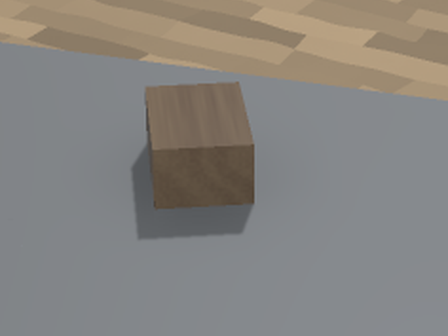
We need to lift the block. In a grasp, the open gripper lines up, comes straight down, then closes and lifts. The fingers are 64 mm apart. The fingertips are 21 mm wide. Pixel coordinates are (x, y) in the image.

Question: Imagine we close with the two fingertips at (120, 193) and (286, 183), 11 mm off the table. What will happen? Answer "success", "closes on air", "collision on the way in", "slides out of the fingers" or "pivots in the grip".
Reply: success
